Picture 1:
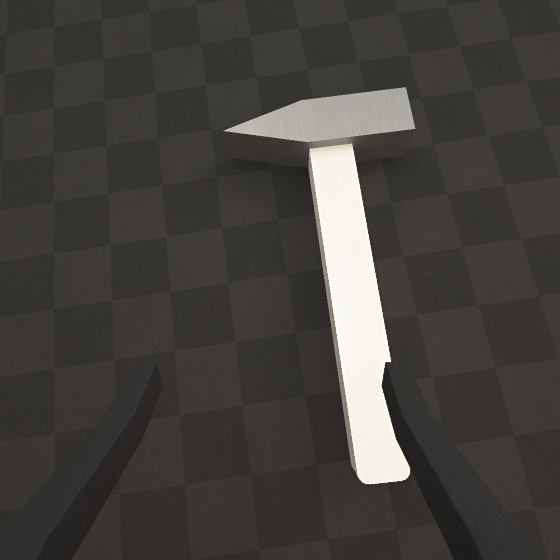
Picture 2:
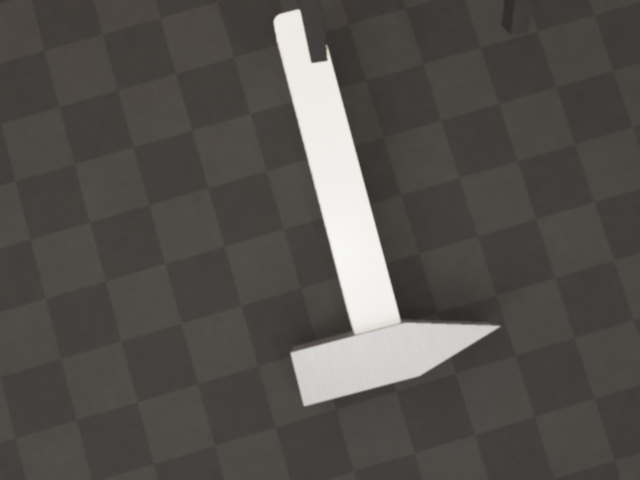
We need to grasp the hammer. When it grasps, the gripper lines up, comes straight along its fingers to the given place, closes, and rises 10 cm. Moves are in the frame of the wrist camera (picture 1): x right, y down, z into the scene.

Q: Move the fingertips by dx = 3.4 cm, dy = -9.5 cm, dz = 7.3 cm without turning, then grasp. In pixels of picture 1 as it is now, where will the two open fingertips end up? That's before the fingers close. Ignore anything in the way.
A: (256, 185) and (406, 182)

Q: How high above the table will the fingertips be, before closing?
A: 3.1 cm

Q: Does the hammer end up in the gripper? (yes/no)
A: no

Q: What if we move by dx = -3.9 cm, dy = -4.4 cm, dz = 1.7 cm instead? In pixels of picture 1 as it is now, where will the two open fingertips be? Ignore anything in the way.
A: (85, 267) and (283, 264)

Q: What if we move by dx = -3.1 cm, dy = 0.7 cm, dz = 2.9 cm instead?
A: (115, 375) and (300, 374)
